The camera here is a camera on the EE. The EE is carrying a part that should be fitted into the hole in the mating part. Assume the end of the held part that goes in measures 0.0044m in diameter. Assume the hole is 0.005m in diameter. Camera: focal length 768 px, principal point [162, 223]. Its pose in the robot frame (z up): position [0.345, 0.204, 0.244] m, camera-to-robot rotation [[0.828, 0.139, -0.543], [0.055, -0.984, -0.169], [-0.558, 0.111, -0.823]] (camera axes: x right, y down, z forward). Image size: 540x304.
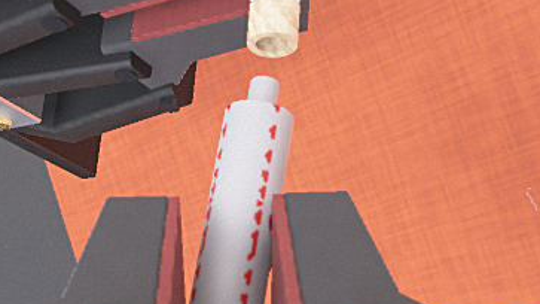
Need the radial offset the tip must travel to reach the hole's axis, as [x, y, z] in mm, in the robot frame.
[1.0, 0.4, 0.4]
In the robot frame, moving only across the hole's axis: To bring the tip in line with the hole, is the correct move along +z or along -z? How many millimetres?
0.4 mm +z
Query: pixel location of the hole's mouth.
[272, 45]
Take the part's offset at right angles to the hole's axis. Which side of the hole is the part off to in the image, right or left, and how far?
Left, 0.7 mm
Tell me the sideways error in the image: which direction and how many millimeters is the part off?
Left, 0.7 mm
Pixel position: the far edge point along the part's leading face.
[264, 89]
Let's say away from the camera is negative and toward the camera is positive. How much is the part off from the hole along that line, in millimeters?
-0.8 mm
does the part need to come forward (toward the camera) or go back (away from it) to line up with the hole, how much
forward, 0.8 mm
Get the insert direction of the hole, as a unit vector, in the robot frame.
[-0.20, 0.90, -0.39]
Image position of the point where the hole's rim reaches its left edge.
[255, 44]
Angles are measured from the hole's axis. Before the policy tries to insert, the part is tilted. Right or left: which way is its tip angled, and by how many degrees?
Right, 5.6 degrees
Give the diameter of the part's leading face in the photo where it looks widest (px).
29
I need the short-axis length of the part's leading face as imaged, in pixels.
13
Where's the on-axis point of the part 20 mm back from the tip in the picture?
[243, 207]
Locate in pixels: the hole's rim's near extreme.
[272, 36]
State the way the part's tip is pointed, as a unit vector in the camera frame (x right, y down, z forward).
[0.19, -0.94, 0.27]
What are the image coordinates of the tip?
[265, 82]
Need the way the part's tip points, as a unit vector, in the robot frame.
[-0.12, 0.89, -0.43]
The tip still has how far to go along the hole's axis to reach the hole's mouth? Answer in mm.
5.9 mm
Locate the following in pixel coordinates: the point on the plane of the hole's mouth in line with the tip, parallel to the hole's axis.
[267, 47]
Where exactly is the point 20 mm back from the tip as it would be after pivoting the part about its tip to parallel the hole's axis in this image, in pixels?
[257, 208]
